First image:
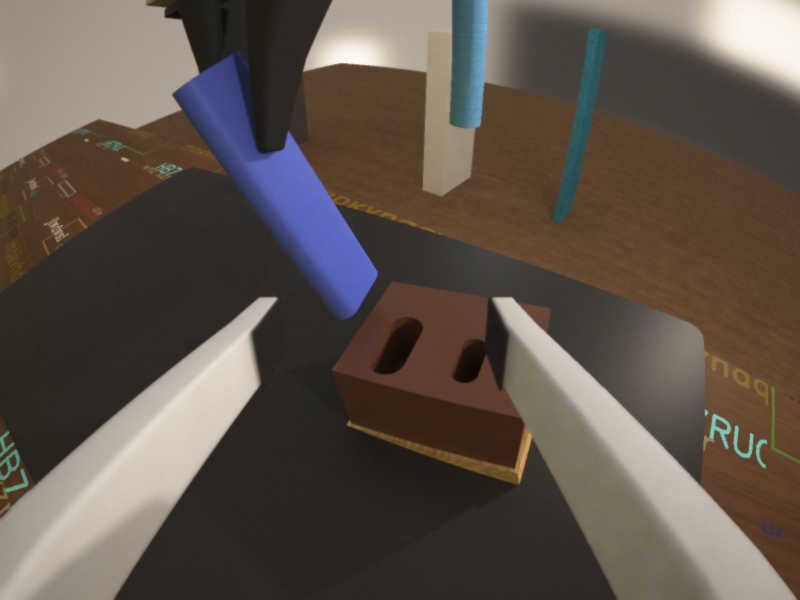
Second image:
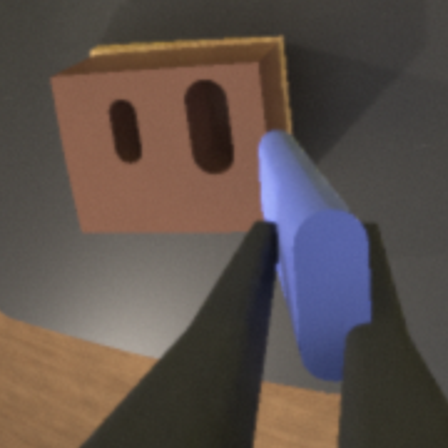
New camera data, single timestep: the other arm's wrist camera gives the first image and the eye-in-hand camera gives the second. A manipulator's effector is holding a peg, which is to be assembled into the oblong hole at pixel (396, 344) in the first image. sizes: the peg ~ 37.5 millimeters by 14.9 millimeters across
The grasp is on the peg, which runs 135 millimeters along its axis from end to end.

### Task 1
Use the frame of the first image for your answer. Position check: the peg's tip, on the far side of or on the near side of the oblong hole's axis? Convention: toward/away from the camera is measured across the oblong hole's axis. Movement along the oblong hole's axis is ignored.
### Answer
far side

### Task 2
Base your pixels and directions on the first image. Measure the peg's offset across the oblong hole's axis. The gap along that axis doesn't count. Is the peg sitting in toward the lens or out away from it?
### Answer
out

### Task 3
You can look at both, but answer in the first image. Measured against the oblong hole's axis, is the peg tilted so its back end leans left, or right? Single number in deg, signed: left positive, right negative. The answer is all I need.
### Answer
18

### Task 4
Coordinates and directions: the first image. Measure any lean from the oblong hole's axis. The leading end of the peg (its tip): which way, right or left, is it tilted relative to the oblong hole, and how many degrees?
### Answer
Right, 18°

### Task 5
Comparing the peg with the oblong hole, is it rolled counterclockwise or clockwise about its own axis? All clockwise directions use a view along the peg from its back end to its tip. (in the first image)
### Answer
clockwise

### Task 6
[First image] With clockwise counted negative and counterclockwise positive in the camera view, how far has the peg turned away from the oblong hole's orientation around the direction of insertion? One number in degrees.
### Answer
-3°

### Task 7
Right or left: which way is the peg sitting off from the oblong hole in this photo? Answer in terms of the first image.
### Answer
left

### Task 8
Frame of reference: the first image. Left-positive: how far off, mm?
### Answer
15 mm
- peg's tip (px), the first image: (356, 293)
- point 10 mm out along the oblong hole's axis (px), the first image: (393, 329)
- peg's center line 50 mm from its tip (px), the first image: (306, 222)
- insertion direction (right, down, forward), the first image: [0.11, 0.77, 0.63]
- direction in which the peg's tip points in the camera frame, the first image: [0.41, 0.67, 0.62]
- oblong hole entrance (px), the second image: (209, 128)
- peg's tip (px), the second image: (279, 177)
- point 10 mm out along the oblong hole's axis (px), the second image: (202, 135)
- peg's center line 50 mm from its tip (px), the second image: (291, 205)
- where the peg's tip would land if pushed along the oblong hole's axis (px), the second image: (284, 165)
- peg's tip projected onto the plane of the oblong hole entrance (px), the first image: (360, 311)
